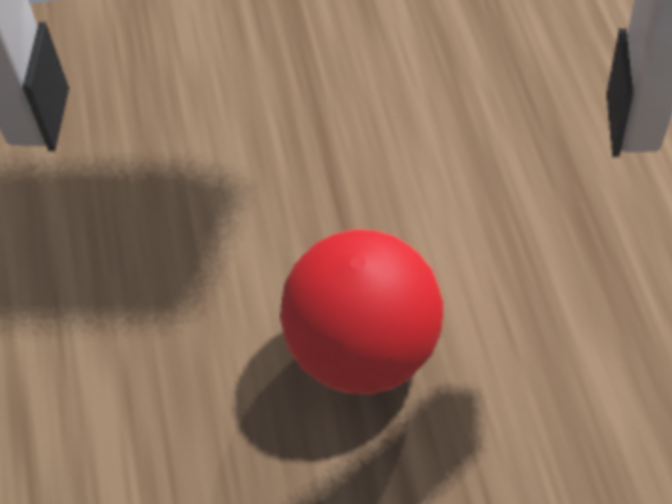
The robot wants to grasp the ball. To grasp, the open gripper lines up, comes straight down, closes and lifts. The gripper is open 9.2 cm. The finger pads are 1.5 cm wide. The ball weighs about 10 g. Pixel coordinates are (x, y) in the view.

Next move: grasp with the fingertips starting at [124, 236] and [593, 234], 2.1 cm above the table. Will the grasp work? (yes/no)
no
